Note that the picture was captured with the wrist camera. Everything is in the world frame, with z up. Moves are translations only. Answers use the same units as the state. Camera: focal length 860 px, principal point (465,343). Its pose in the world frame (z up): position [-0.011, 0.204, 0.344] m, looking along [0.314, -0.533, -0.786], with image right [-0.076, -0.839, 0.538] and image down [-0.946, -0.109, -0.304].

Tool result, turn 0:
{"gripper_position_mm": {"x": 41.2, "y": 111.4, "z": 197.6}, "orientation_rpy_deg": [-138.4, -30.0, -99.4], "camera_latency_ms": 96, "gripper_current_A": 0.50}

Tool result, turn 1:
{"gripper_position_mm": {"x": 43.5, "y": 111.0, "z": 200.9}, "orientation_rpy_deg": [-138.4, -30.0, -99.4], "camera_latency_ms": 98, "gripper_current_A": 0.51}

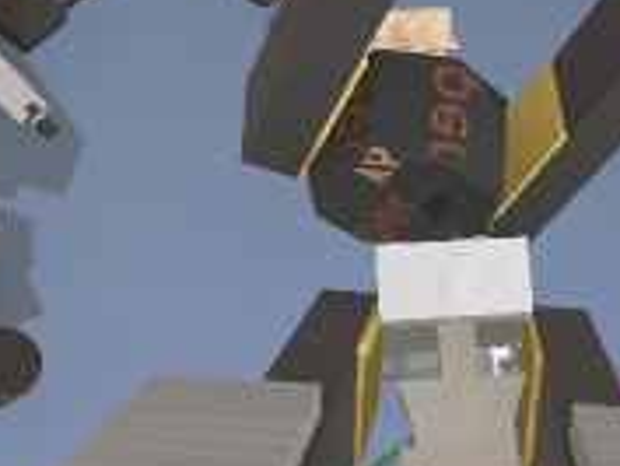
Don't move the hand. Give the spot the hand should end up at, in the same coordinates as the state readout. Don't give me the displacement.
{"x": 43.5, "y": 111.0, "z": 200.9}

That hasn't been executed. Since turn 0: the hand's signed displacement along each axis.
{"x": 2.3, "y": -0.4, "z": 3.3}
